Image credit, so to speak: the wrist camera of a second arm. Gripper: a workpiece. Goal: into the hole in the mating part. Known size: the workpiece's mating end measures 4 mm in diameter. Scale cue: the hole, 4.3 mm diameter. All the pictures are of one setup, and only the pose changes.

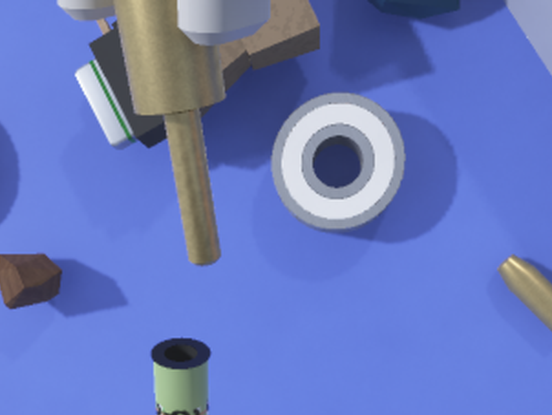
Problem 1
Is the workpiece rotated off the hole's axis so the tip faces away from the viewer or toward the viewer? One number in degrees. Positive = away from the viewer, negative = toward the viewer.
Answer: -7
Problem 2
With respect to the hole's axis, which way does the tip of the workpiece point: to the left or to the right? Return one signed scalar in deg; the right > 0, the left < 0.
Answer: 8
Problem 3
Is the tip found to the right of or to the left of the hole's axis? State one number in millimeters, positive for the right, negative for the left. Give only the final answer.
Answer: 3.3
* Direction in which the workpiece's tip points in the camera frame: [0.15, 0.86, 0.48]
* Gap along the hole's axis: 13.3 mm

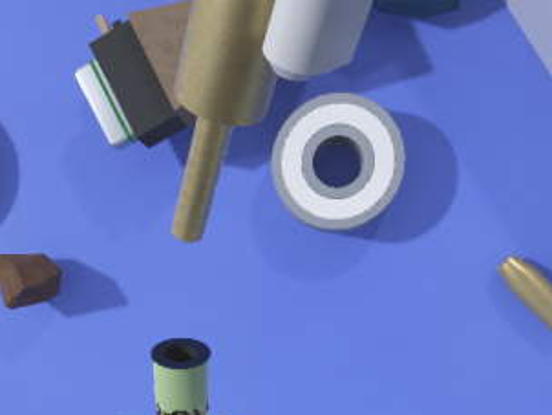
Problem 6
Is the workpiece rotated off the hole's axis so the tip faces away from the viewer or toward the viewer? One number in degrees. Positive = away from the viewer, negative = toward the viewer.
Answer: 13
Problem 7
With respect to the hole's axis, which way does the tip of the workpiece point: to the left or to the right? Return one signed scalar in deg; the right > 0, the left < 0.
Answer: -13
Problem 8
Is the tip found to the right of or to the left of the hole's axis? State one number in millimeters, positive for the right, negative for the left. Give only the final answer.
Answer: 1.1
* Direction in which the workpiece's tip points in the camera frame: [-0.23, 0.64, 0.73]
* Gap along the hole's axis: 15.0 mm

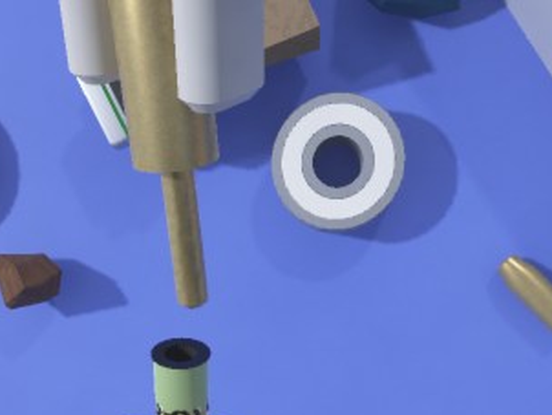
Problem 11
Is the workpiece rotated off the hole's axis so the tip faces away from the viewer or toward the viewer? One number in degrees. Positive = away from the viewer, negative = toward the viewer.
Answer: -5
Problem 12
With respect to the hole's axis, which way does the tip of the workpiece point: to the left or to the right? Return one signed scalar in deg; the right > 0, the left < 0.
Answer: 6
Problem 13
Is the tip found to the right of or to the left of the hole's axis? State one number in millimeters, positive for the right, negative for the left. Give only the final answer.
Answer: 1.8
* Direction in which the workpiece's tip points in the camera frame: [0.10, 0.85, 0.51]
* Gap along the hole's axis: 6.1 mm

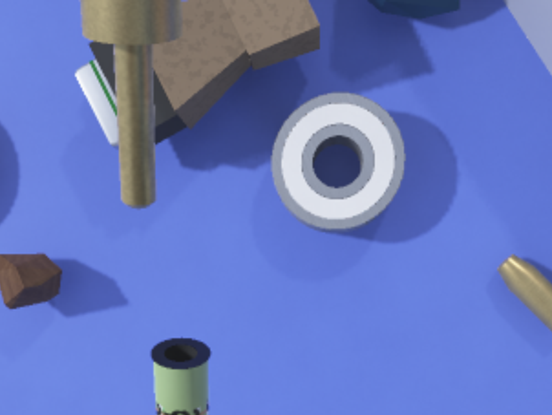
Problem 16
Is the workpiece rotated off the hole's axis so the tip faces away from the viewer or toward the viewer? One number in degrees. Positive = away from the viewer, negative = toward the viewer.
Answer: 0
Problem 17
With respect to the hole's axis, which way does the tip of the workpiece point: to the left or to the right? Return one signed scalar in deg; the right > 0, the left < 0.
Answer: -1
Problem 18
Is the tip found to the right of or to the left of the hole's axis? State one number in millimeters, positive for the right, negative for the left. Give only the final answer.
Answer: -4.3
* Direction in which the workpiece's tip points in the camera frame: [-0.02, 0.81, 0.59]
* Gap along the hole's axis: 20.5 mm

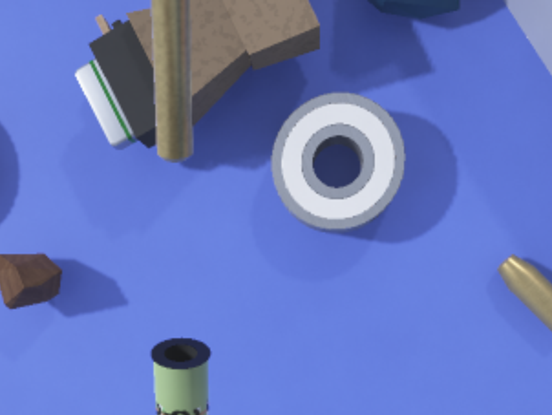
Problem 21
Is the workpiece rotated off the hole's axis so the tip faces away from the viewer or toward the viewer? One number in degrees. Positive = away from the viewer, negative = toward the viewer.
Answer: 0
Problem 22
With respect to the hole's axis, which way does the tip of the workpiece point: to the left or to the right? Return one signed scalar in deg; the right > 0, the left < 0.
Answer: 0
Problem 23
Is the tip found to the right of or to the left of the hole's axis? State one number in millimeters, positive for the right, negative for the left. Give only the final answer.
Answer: 0.0
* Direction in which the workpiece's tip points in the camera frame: [0.00, 0.81, 0.59]
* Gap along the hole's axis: 25.4 mm

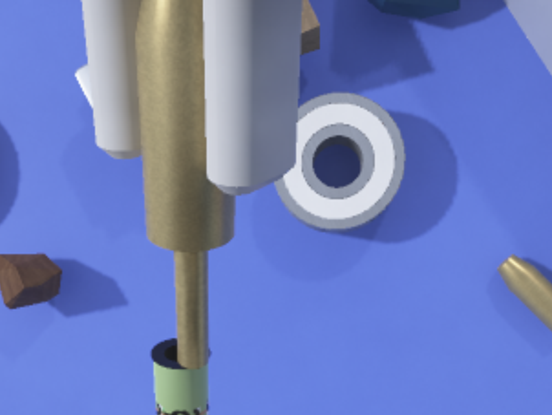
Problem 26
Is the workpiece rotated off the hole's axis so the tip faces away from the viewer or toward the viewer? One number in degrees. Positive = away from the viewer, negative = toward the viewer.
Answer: 2
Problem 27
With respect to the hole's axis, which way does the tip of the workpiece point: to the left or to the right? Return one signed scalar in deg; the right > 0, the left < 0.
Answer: 0
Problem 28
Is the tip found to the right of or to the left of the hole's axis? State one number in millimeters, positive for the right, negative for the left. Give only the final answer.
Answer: 1.6
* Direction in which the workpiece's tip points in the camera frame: [0.00, 0.79, 0.62]
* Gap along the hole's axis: 0.2 mm

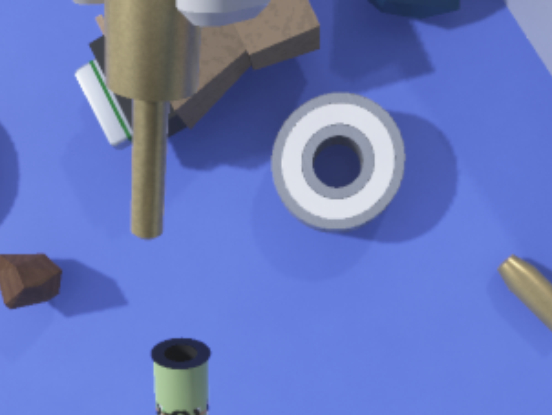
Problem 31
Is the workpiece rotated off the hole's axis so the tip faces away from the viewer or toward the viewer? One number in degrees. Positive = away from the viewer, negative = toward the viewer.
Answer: 4
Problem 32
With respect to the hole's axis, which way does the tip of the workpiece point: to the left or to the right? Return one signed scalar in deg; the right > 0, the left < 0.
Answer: -4
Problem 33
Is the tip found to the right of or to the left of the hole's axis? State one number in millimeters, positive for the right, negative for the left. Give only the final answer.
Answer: -3.7
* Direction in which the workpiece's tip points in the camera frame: [-0.08, 0.76, 0.64]
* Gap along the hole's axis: 14.8 mm

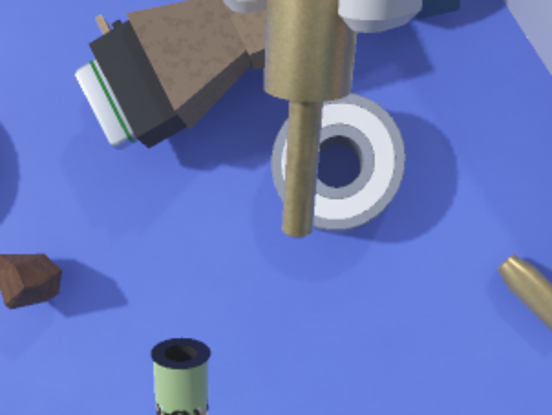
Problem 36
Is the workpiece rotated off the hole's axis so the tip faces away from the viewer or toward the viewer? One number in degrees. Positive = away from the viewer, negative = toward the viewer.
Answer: 1
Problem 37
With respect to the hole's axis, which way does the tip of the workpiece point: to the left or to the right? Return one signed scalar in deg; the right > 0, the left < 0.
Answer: -1
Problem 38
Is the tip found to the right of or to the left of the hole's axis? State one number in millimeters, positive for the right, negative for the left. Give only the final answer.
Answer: 14.8
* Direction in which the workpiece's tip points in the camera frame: [-0.01, 0.80, 0.60]
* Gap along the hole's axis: 12.9 mm
